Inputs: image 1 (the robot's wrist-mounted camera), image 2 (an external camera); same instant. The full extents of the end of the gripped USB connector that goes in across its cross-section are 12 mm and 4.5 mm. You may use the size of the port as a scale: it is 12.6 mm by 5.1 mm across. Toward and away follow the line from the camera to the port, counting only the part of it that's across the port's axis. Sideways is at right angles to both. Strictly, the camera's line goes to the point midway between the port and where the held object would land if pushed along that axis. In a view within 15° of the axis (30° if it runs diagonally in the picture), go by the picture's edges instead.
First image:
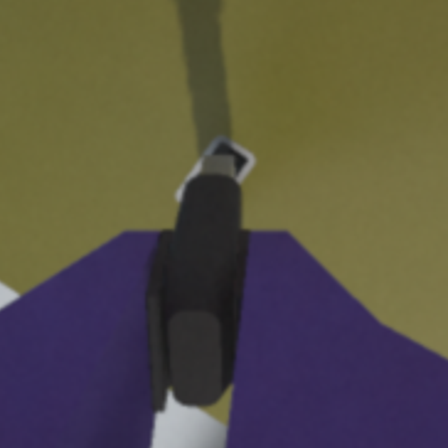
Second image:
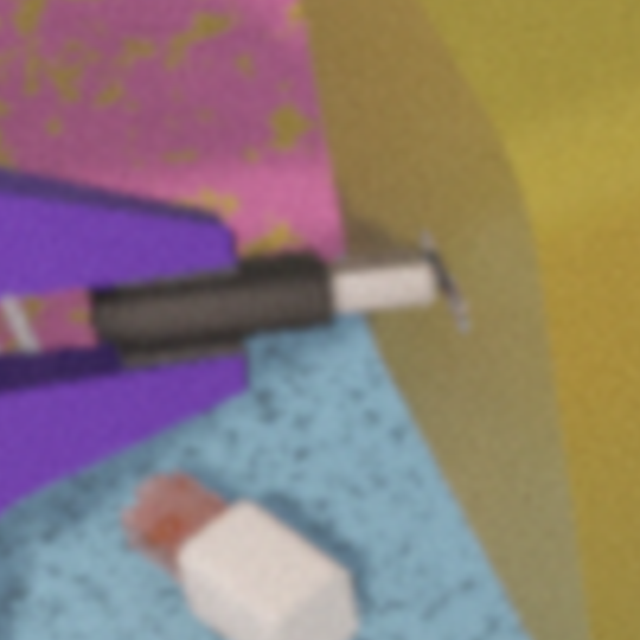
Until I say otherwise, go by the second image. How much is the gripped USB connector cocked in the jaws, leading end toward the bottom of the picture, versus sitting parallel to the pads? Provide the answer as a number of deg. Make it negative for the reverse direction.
0

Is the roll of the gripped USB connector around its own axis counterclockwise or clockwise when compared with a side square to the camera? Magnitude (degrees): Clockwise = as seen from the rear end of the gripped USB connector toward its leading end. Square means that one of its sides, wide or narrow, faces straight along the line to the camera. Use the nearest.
Unclear from this view: somewhere between 35 degrees clockwise and 5 degrees clockwise. A closer look or another angle would help.

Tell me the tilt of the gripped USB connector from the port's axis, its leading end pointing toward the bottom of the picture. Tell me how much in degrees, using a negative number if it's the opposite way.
+12

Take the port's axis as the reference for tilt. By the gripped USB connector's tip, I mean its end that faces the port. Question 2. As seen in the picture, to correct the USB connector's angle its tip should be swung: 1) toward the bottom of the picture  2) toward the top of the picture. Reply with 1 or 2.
2

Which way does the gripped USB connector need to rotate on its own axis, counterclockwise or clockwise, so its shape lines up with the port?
clockwise

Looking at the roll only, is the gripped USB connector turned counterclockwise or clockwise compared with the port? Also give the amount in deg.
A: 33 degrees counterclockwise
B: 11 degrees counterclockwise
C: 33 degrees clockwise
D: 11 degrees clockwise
A

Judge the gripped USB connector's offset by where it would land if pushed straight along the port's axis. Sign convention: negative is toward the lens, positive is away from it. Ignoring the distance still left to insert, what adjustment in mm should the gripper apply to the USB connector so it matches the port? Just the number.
1.1

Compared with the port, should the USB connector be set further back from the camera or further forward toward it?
Further back

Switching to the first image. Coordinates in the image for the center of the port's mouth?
(214, 178)

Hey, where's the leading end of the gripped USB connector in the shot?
(219, 191)

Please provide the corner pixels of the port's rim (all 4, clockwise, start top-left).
(221, 139), (250, 159), (208, 215), (180, 197)

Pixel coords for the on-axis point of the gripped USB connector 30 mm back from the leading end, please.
(203, 308)

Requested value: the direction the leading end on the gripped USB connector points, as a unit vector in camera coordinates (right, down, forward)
[0.00, -0.35, 0.94]

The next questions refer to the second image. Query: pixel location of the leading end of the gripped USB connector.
(425, 275)

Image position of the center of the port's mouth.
(444, 279)

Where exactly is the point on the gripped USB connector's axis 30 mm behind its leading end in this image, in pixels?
(174, 304)

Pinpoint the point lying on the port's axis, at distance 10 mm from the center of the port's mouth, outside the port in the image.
(365, 305)

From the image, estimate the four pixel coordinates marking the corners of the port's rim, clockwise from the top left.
(423, 231), (460, 296), (464, 327), (428, 261)

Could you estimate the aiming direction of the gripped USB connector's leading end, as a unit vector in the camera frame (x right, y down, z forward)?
[0.97, -0.12, 0.20]

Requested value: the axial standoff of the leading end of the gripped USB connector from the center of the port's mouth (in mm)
2.2 mm

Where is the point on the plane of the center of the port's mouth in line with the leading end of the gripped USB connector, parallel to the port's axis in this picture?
(442, 269)

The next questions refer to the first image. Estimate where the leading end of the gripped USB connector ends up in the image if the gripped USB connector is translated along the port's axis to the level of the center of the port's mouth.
(223, 184)

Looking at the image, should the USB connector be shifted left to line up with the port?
Yes

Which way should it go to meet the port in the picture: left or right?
Left
